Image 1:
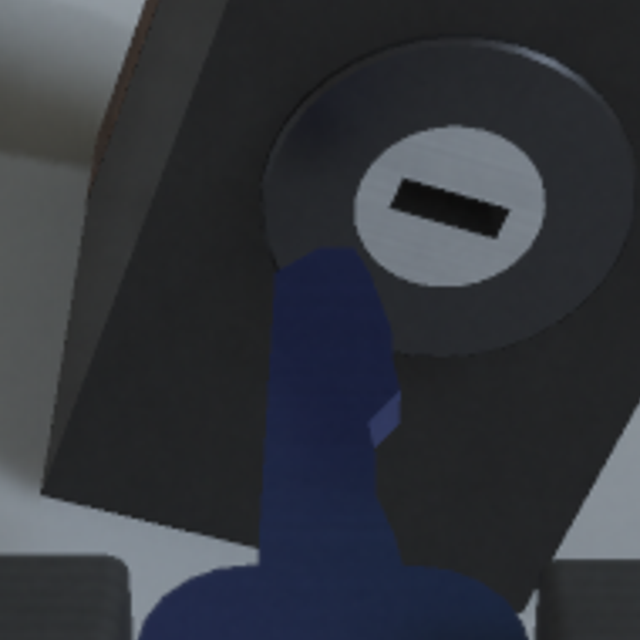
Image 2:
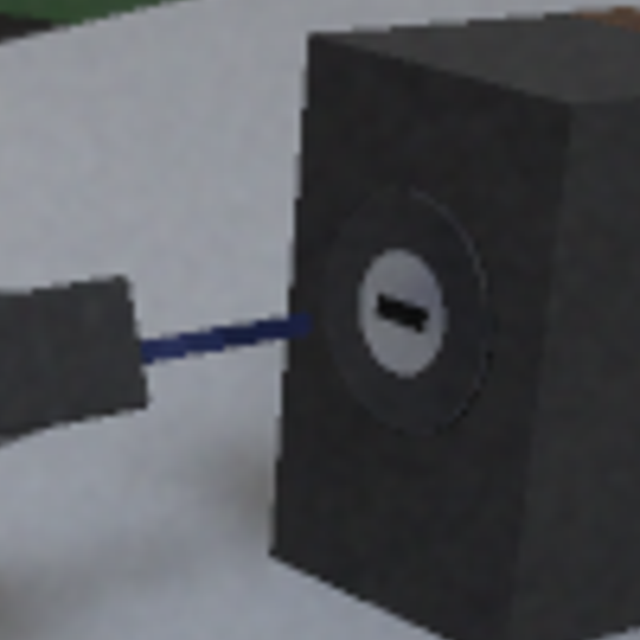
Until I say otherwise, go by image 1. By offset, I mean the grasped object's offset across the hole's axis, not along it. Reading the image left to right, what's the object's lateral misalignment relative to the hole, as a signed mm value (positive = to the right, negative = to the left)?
-9 mm
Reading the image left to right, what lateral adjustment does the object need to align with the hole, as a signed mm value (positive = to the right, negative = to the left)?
+9 mm
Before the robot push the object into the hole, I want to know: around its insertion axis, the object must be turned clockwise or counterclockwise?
Clockwise
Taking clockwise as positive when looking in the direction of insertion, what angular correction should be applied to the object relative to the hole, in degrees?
20°
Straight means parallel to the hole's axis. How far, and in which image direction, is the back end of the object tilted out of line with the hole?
3° to the left
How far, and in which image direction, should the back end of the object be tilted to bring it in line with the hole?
3° to the right
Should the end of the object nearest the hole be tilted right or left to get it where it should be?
left
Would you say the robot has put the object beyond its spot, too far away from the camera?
No
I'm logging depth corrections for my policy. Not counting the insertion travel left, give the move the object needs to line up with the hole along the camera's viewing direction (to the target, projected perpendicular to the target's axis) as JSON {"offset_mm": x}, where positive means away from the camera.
{"offset_mm": 2}
